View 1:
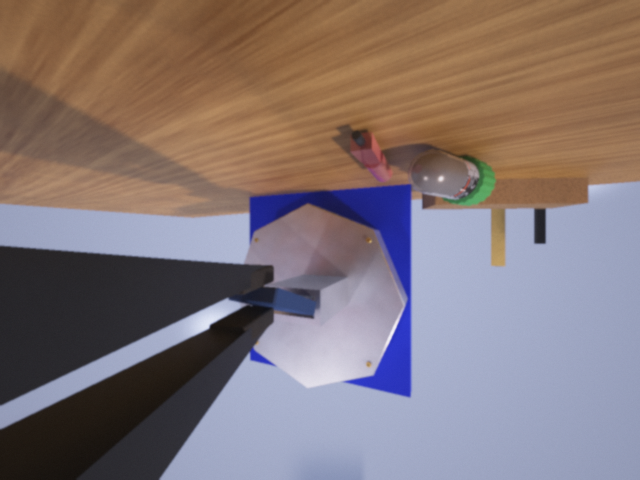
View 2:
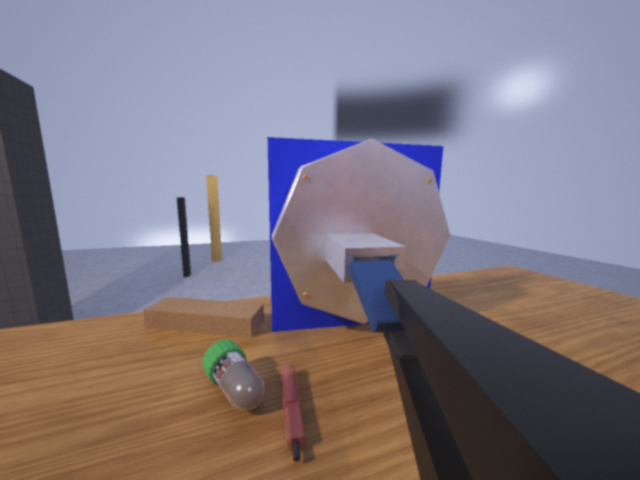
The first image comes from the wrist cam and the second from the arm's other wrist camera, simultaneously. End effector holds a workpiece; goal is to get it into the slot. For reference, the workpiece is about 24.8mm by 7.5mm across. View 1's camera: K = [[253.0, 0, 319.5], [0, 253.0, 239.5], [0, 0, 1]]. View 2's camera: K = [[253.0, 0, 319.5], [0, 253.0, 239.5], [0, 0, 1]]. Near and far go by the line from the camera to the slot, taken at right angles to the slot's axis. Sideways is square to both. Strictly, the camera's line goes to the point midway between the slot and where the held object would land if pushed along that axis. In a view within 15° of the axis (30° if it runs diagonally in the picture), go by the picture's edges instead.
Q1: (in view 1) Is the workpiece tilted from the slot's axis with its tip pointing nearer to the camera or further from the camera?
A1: Further

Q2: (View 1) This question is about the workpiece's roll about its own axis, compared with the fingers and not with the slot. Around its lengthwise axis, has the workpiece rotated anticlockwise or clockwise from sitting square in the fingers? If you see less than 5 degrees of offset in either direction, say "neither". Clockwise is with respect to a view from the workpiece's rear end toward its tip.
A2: neither

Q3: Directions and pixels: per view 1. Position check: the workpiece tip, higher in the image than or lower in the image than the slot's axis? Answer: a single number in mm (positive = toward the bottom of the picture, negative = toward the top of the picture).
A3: 2

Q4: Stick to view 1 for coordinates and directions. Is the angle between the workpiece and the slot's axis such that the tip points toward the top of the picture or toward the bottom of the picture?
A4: Down

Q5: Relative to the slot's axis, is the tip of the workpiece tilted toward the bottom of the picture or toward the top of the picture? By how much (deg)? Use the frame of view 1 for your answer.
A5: 17.8 degrees down

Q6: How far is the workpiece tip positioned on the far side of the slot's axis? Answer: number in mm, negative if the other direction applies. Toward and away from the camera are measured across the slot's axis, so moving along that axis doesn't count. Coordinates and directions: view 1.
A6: -4
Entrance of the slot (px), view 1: (291, 305)
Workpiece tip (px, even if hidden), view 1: (296, 306)
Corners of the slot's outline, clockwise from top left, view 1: (272, 295), (311, 299), (311, 315), (272, 310)
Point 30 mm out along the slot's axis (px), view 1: (260, 319)
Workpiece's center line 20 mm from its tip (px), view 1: (279, 301)
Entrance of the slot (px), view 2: (375, 264)
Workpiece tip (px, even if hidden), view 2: (369, 265)
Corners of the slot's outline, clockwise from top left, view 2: (354, 257), (396, 256), (395, 270), (353, 272)
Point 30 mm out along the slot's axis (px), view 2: (399, 281)
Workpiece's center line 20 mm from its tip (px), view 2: (381, 288)
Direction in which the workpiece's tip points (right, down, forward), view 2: [-0.15, -0.51, 0.84]
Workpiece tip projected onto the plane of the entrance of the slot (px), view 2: (368, 264)
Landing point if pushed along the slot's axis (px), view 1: (297, 305)
